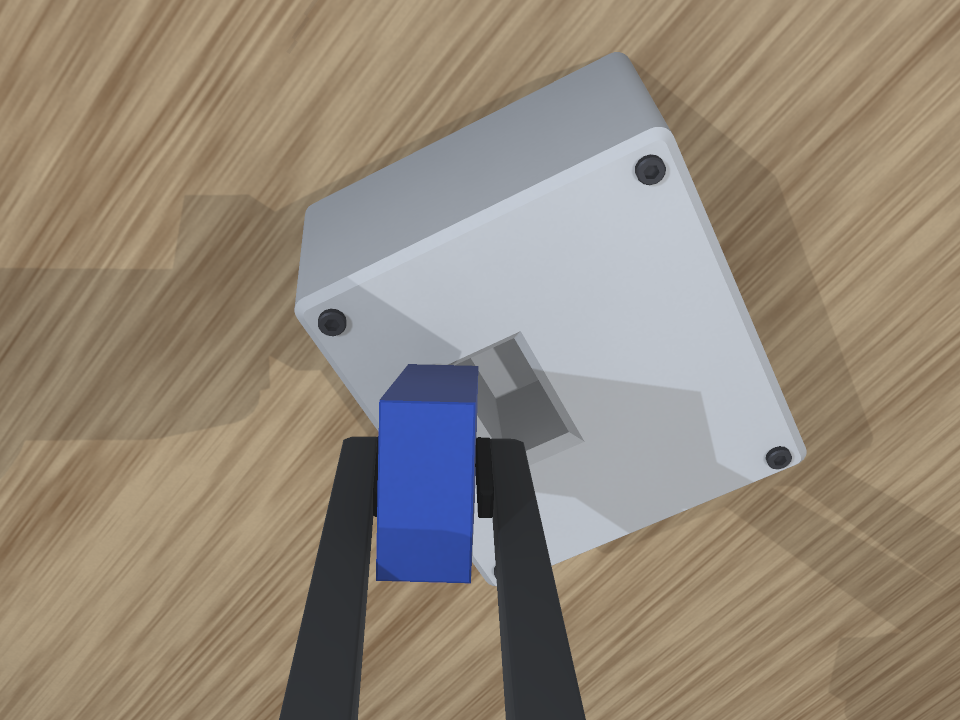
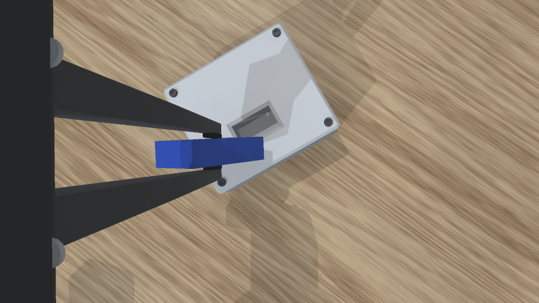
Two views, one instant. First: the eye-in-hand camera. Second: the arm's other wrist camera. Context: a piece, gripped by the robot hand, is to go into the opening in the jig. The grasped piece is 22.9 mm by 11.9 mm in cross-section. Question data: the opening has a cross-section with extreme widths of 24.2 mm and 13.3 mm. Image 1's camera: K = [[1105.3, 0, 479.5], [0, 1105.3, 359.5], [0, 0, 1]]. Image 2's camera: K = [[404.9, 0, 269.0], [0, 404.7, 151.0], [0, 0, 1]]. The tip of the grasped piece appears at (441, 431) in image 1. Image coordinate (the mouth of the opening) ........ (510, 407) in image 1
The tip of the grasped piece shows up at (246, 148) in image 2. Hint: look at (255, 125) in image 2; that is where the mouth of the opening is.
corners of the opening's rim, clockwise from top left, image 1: (447, 375), (515, 344), (570, 438), (506, 466)
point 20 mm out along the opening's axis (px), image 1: (523, 478)
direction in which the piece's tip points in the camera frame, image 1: [0.01, -0.08, 1.00]
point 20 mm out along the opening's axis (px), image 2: (250, 121)
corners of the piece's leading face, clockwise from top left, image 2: (229, 137), (263, 136), (264, 159), (230, 159)
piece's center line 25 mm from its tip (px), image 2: (214, 150)
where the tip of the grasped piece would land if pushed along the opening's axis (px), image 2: (249, 149)
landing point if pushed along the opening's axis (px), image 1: (438, 394)
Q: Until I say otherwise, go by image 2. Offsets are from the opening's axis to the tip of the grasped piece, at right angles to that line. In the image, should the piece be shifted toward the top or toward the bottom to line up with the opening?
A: Toward the top
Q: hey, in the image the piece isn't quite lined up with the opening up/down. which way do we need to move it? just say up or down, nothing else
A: up
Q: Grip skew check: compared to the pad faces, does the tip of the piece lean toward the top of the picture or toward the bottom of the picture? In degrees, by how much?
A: 3° up
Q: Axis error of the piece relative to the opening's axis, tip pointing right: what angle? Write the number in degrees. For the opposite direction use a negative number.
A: 29
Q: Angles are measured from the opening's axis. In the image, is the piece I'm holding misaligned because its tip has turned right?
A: Yes
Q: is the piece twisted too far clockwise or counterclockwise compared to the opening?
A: clockwise
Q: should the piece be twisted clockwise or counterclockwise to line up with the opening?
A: counterclockwise
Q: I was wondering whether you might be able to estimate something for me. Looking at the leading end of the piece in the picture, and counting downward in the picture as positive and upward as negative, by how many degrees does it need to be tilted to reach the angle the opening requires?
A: +6°
